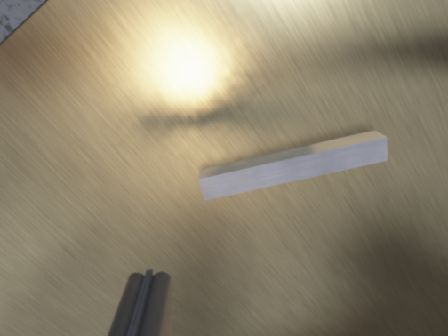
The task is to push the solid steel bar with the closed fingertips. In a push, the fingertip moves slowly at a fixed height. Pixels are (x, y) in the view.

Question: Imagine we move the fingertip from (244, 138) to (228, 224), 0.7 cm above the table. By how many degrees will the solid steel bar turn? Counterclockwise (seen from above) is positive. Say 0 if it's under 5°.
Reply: 35
